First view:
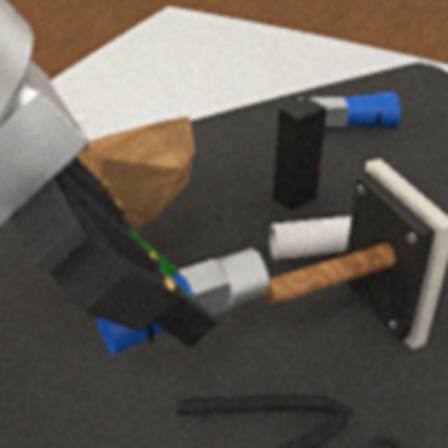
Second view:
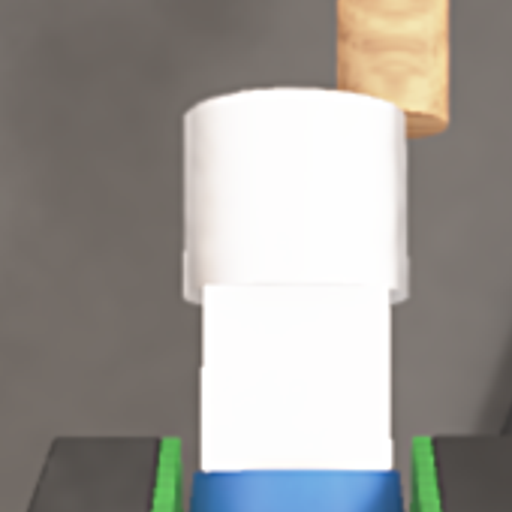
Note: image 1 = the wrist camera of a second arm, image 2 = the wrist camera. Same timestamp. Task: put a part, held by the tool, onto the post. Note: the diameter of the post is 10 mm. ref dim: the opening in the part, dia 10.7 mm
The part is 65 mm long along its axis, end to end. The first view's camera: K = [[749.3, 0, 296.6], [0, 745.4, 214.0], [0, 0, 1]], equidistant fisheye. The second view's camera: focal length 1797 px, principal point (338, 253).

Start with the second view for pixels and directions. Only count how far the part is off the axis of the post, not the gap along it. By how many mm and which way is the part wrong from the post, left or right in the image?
8.5 mm left
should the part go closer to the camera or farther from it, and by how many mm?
farther from the camera, 4.6 mm
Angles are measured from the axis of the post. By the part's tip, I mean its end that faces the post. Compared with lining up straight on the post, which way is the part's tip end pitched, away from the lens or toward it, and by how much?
Toward the lens, 2°
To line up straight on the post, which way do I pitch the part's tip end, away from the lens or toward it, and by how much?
Away from the lens, 2°
